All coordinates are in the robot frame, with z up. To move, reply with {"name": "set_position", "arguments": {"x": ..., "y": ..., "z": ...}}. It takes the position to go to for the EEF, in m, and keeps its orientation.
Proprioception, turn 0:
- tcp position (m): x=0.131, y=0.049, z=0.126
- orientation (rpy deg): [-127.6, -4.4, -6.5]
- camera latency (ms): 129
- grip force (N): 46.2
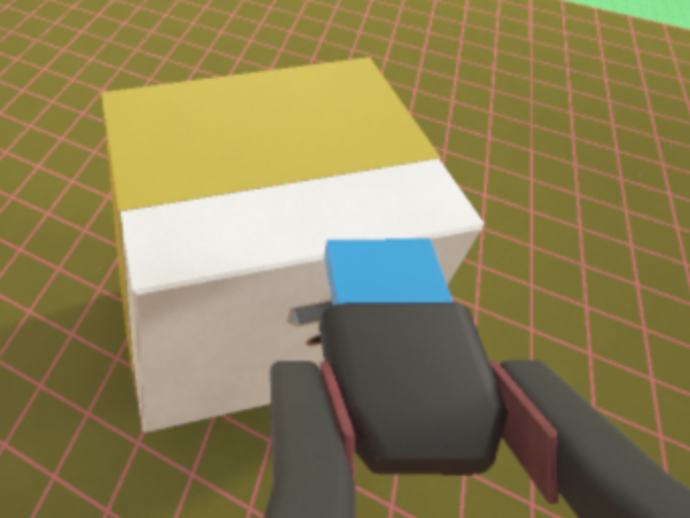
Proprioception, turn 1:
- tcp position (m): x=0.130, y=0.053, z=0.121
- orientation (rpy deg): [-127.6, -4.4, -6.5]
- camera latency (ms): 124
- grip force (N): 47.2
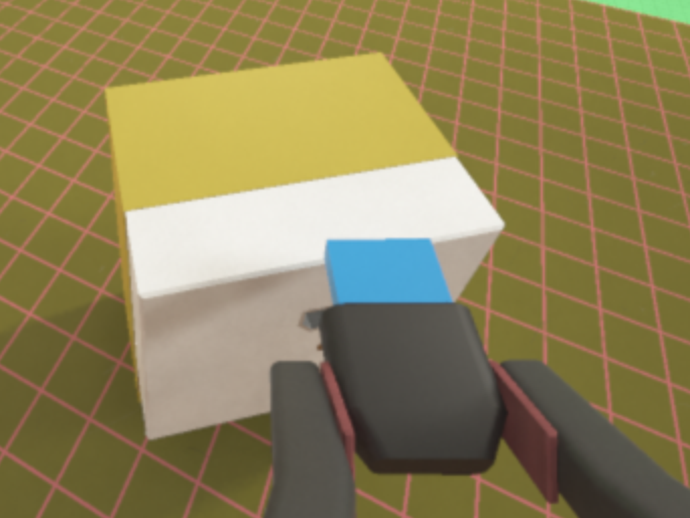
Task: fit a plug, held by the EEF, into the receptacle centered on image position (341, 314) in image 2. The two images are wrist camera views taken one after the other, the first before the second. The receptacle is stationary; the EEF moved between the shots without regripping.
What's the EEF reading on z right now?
0.121 m
